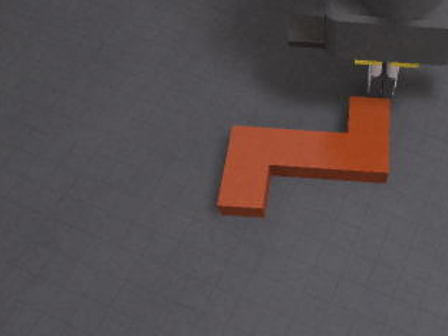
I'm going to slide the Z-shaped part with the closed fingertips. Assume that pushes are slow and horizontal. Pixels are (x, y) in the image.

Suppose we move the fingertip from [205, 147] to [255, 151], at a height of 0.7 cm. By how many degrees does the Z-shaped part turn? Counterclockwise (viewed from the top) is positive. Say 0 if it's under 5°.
0
